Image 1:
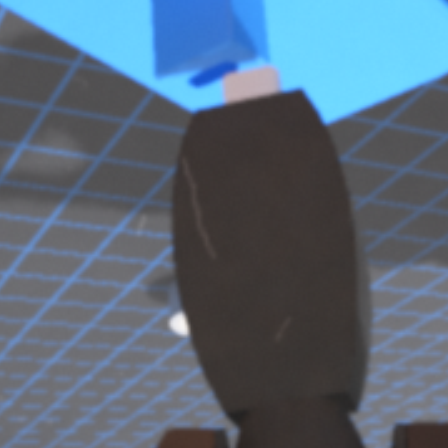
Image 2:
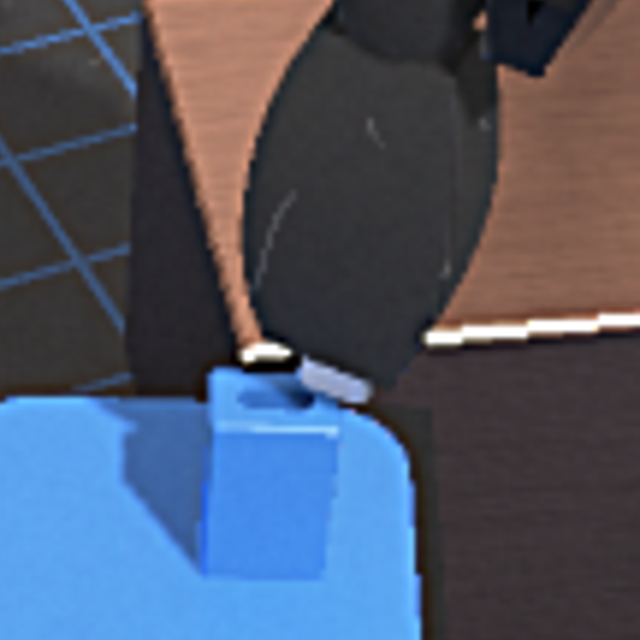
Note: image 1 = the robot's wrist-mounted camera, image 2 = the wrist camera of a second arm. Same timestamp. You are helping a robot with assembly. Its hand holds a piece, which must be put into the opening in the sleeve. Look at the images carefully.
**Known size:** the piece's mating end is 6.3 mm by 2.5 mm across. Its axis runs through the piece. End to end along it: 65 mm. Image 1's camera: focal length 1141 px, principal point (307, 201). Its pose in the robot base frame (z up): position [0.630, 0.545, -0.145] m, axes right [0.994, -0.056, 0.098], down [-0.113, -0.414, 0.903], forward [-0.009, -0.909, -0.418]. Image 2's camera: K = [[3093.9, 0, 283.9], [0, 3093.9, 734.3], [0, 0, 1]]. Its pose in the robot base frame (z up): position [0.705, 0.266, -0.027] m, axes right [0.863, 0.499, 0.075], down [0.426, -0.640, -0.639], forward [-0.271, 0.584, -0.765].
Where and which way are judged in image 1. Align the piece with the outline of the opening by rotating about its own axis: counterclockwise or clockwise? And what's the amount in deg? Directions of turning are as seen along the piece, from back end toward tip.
counterclockwise, 24.5 degrees

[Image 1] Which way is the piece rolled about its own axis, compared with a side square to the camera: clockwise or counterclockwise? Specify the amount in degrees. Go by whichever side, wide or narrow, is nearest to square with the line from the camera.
counterclockwise, 8.8 degrees

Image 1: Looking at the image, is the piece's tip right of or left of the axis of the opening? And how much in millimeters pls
right, 4 mm

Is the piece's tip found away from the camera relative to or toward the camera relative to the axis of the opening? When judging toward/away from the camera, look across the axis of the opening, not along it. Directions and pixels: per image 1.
toward

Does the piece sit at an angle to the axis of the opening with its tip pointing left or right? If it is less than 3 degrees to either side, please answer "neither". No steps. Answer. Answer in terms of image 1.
neither

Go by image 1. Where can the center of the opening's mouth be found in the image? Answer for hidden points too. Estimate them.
(212, 74)

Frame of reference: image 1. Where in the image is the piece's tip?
(250, 75)

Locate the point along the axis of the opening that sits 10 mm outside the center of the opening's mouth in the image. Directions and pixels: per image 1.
(218, 156)

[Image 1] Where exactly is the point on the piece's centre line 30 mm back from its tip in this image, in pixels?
(283, 340)

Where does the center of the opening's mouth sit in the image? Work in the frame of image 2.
(276, 399)

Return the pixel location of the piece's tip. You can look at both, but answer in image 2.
(334, 386)

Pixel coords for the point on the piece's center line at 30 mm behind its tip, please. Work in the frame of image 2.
(386, 102)

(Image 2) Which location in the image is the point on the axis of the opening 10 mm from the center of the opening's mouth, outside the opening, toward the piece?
(285, 312)

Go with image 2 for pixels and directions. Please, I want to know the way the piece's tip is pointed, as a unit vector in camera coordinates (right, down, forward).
[-0.12, 0.65, 0.75]

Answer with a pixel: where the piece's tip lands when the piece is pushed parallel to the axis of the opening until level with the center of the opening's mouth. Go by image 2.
(332, 403)

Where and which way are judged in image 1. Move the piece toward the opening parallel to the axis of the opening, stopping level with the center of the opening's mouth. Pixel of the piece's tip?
(248, 59)
